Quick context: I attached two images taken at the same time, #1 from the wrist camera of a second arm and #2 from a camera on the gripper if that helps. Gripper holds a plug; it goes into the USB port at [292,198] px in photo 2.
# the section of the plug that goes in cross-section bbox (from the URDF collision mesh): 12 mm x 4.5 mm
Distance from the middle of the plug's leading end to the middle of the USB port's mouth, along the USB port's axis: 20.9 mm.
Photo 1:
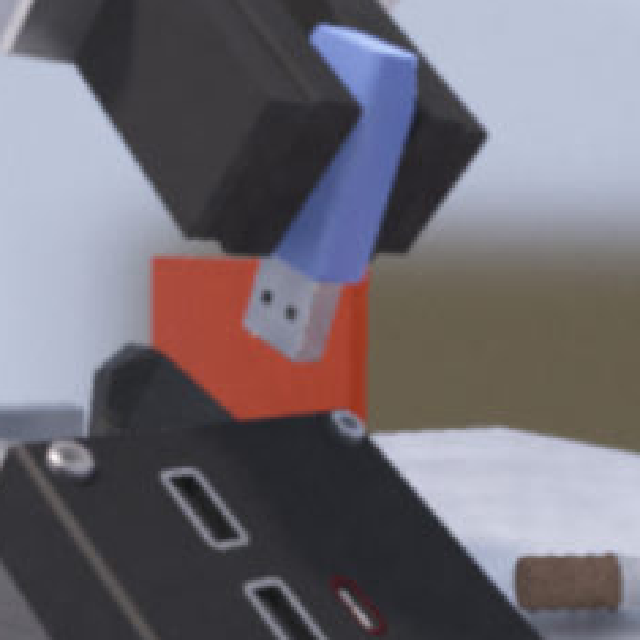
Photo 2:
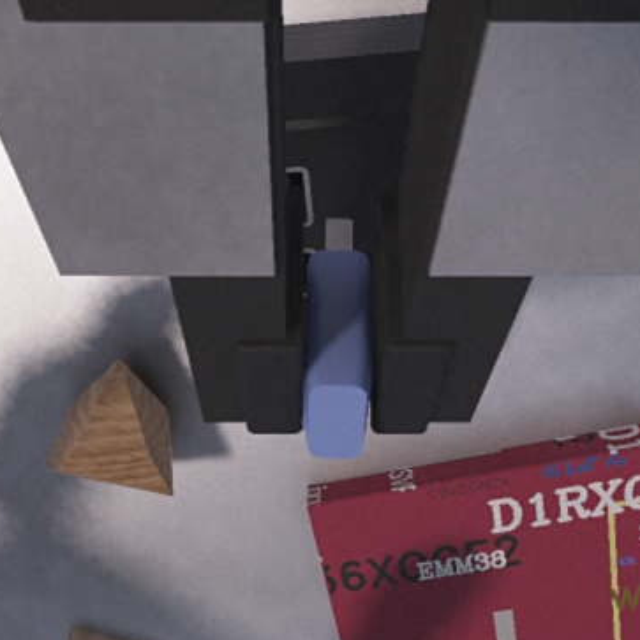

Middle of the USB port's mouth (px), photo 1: (204, 507)
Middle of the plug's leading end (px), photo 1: (280, 344)
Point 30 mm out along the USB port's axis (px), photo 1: (306, 339)
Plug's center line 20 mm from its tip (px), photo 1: (320, 202)
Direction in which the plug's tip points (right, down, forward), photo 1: [-0.25, 0.89, 0.37]
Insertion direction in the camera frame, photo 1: [-0.44, 0.73, 0.53]
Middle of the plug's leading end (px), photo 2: (337, 252)
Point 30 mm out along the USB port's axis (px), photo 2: (292, 333)
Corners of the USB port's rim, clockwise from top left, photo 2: (274, 173), (302, 170), (308, 222), (282, 224)
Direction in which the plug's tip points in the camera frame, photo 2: [0.03, -0.77, 0.64]
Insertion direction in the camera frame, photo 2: [0.00, -0.92, 0.38]
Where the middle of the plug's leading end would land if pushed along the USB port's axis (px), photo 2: (334, 156)
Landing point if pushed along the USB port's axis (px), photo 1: (214, 456)
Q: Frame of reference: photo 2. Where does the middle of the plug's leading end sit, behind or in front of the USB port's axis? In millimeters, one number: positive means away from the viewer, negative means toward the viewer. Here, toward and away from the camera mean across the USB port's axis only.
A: -9.4
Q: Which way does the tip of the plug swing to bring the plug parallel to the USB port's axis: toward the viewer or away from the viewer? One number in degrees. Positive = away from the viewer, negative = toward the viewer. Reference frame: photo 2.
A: -16.9
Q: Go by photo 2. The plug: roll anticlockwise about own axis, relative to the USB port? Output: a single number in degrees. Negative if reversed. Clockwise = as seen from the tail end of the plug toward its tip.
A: -5.3
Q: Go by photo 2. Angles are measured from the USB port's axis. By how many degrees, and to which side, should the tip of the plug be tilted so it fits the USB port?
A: 1.8° to the left
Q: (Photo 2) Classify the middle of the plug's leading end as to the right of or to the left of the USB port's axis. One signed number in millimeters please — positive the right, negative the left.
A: +7.8
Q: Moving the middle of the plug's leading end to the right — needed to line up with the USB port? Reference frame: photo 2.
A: No
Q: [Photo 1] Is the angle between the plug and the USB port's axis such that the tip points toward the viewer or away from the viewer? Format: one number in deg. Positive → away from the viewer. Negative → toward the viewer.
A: -9.3
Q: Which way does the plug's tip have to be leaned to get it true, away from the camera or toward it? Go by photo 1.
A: Away
